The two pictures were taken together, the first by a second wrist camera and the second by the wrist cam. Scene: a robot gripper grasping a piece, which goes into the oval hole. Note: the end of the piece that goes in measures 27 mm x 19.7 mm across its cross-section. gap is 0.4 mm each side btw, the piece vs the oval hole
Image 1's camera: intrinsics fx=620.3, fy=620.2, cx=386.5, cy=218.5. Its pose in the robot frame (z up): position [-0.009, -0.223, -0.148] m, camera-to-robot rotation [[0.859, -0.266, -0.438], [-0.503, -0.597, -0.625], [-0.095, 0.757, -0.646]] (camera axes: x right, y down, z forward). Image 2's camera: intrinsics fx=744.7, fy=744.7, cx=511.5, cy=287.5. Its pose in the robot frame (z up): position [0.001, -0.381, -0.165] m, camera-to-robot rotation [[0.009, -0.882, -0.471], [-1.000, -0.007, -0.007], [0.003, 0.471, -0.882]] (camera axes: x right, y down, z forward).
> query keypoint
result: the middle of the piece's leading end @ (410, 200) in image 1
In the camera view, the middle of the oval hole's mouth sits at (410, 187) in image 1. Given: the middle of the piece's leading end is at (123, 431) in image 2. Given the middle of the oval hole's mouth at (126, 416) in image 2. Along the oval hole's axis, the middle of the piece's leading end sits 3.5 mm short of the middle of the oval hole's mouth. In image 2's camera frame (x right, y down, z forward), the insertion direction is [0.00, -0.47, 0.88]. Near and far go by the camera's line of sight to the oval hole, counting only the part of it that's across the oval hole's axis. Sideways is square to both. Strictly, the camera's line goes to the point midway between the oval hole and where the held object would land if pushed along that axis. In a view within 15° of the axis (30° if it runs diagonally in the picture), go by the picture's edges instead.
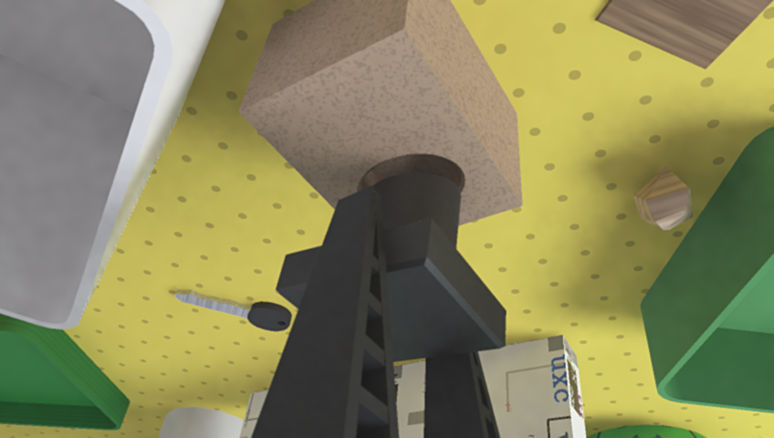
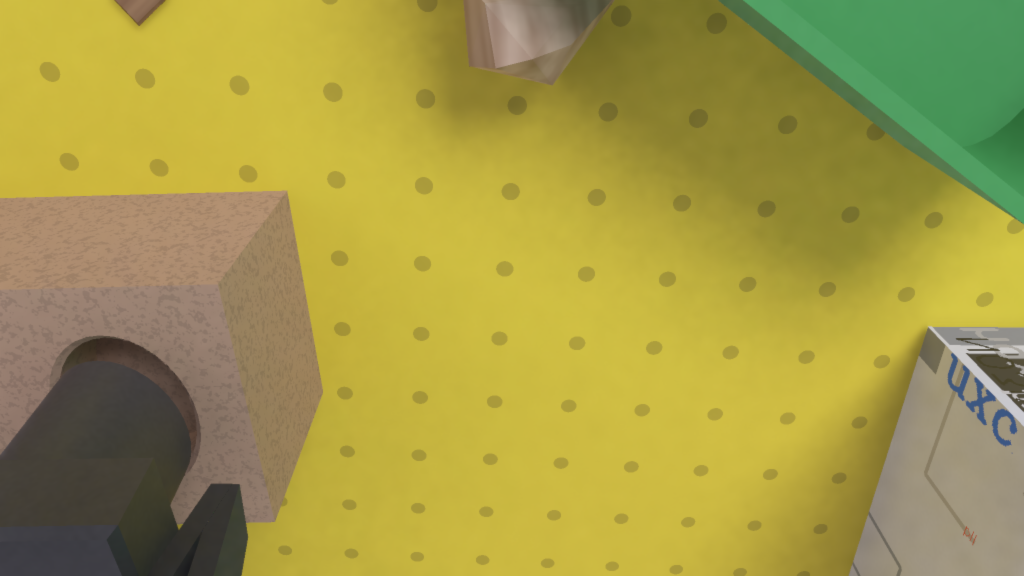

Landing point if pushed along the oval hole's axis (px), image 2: (133, 416)
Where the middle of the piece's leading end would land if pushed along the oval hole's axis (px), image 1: (411, 190)
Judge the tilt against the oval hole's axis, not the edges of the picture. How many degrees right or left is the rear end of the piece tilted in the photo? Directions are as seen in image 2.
3.3° right.
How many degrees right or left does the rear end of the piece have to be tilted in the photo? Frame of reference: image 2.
3.3° left.
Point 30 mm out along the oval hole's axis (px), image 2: (14, 570)
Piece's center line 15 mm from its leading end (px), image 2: (76, 507)
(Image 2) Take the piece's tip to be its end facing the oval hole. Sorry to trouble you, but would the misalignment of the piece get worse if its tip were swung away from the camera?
No
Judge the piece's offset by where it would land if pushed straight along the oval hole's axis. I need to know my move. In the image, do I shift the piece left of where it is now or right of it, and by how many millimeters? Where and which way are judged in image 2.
Left of it, 0.9 mm
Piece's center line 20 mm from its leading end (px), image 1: (400, 264)
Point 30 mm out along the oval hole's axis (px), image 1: (400, 282)
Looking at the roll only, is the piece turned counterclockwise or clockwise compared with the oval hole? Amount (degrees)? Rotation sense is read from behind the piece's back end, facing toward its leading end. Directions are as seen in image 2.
1.5° clockwise
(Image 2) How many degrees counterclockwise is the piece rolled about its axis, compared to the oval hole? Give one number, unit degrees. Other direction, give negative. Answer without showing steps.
-1.5
